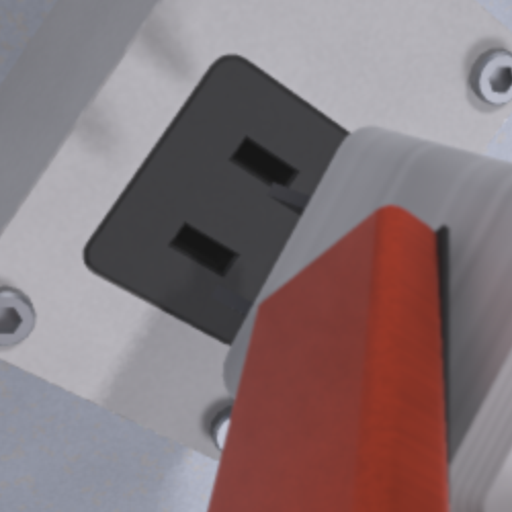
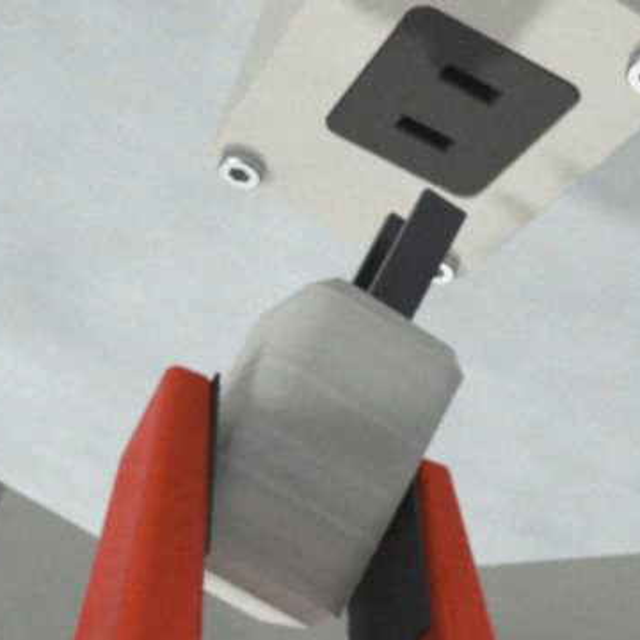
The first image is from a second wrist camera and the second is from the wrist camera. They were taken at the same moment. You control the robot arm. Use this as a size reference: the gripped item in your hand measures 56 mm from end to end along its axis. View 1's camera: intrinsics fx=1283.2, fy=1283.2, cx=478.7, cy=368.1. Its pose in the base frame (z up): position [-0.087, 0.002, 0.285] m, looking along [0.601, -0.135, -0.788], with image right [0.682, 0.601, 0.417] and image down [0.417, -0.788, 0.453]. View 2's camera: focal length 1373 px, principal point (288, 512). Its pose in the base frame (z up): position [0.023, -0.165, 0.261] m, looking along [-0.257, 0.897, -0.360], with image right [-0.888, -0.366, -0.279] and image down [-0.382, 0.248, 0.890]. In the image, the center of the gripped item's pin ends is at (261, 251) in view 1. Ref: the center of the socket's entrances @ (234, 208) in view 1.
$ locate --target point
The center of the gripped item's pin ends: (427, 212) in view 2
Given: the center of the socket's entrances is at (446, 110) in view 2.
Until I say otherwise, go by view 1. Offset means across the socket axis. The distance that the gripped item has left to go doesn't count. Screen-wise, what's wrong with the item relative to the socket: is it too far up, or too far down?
It's too far up on the screen.
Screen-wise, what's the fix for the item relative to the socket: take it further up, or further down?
Take it further down on the screen.
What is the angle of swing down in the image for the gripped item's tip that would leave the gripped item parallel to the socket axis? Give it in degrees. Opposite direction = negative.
-6
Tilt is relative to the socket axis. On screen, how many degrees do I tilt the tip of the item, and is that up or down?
6°, up
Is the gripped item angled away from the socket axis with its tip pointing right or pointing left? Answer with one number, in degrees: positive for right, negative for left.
-15
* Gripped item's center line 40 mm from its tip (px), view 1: (492, 353)
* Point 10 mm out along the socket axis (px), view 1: (257, 239)
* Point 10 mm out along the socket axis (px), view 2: (428, 170)
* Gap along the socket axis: 15.8 mm
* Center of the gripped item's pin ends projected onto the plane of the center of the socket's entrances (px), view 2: (456, 116)
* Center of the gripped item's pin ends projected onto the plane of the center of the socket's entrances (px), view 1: (224, 201)
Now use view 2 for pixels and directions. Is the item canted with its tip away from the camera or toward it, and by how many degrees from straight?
Tip toward the camera, 12°
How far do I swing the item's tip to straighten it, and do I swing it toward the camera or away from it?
12°, away from the camera
